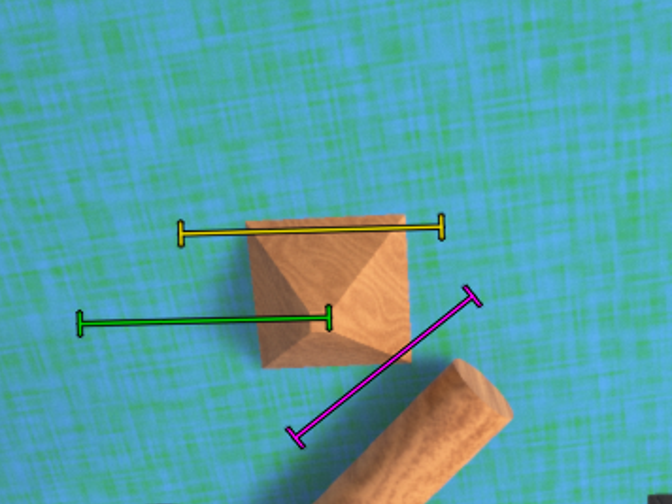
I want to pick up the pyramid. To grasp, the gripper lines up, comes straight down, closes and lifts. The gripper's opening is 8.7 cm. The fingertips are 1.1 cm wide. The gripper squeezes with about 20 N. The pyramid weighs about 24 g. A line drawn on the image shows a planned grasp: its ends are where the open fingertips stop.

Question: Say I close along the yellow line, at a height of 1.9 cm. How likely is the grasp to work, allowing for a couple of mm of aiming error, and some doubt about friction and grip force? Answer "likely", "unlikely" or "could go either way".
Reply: unlikely
